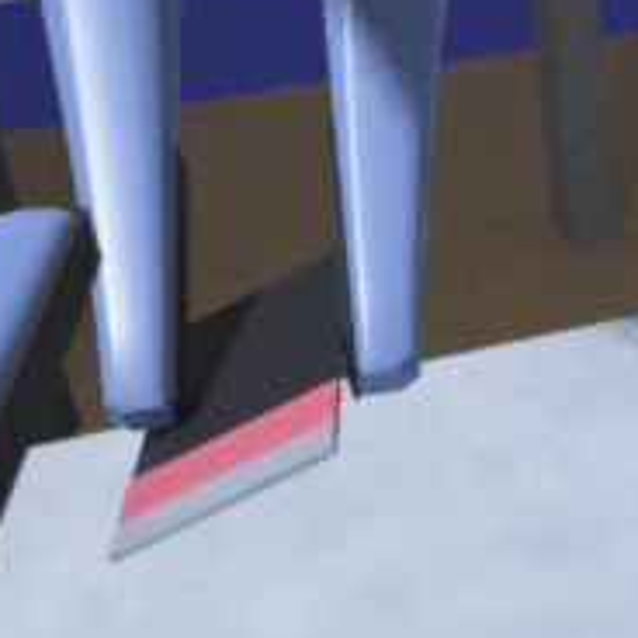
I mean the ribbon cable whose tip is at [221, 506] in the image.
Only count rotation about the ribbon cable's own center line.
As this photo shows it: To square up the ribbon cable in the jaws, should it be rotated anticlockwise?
no
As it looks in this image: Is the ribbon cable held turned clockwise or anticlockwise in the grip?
anticlockwise
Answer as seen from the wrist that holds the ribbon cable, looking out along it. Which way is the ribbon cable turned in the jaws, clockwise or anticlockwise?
clockwise
